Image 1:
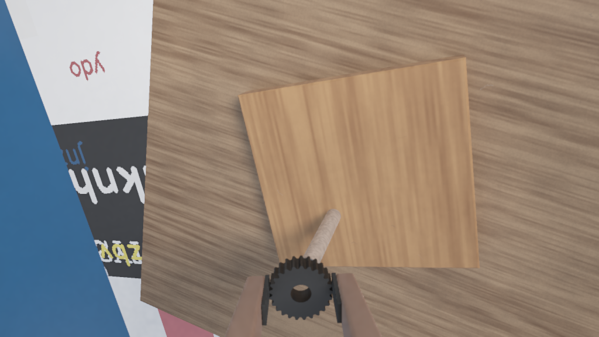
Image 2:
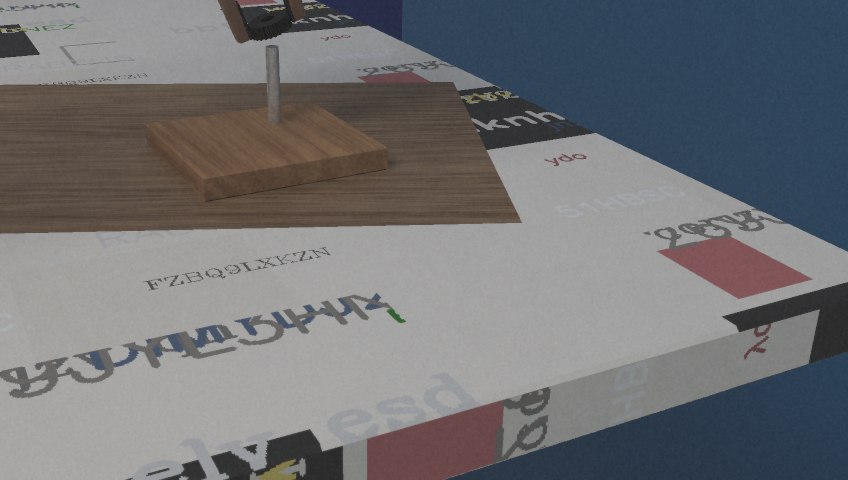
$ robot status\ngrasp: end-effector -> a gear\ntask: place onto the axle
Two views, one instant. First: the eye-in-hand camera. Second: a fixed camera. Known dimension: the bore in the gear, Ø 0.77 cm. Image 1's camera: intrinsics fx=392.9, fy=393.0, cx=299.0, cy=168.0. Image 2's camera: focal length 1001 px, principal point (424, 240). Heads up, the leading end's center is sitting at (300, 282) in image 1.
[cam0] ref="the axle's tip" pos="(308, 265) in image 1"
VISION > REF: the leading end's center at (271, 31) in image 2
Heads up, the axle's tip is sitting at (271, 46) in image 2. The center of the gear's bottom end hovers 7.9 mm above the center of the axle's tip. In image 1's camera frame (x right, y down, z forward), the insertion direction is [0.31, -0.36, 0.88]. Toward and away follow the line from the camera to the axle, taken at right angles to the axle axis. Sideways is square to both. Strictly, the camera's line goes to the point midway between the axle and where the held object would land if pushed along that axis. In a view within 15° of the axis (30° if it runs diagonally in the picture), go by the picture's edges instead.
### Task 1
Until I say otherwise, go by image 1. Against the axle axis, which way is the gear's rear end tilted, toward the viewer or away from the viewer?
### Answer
Toward
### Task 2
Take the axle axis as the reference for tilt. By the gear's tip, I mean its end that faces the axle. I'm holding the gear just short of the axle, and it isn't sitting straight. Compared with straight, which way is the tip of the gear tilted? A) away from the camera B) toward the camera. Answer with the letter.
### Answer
A
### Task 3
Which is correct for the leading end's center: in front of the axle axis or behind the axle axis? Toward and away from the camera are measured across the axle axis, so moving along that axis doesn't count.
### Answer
Behind
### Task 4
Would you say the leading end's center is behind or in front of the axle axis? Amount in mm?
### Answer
Behind, 2.5 mm
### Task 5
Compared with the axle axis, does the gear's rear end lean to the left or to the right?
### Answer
Right
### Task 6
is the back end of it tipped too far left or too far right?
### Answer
right
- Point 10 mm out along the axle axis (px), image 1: (300, 280)
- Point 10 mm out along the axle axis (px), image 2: (271, 28)
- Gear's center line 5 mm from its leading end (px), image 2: (268, 22)
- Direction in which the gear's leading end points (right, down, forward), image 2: [0.27, 0.80, 0.53]
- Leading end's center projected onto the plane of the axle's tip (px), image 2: (272, 45)
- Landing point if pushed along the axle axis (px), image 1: (306, 270)
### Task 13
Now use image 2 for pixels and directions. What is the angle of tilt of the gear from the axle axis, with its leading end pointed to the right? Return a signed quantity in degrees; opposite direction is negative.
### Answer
18.0
